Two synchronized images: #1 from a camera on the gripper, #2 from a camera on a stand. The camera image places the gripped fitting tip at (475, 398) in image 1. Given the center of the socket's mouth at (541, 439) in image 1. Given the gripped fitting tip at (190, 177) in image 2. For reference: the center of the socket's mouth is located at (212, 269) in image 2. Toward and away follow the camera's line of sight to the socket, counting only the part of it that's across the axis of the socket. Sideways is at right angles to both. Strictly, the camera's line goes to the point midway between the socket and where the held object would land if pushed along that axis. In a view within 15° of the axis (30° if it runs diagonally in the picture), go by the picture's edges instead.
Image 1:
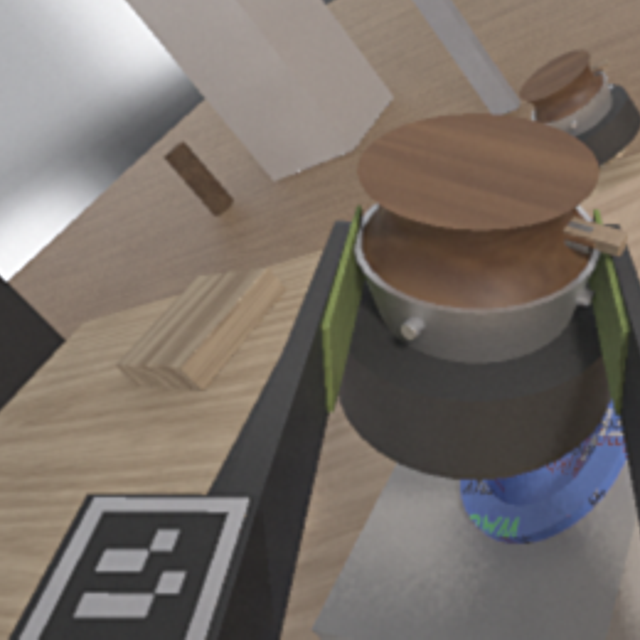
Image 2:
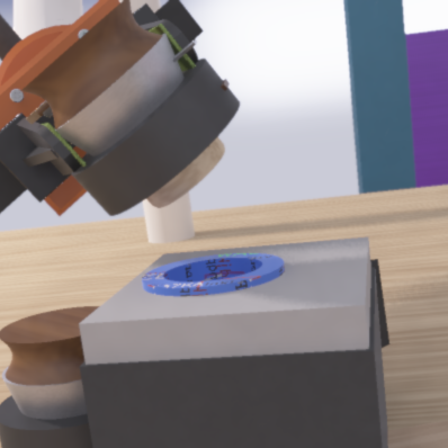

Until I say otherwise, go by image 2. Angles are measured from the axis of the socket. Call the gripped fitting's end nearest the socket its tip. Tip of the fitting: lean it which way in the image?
Left

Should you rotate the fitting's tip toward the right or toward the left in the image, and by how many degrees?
Toward the left, 33°
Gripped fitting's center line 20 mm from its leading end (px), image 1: (476, 310)
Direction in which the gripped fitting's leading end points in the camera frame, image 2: [0.63, 0.71, 0.32]
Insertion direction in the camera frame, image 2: [0.12, 0.97, 0.21]
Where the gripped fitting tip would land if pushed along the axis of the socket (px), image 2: (201, 262)

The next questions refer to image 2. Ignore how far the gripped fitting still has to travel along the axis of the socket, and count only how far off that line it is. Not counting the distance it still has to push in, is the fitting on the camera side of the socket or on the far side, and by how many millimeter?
On the far side, 11 mm.

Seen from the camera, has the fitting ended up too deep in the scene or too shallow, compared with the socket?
Too deep

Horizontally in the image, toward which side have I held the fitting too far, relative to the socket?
The left.

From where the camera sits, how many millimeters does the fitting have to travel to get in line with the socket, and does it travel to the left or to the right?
3 mm, to the right
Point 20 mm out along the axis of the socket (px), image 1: (490, 375)
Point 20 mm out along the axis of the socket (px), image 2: (204, 200)
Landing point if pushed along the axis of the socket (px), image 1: (546, 486)

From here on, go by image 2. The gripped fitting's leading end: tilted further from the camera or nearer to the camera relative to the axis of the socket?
Further

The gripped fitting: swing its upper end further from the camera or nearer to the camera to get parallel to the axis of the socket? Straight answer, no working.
Further
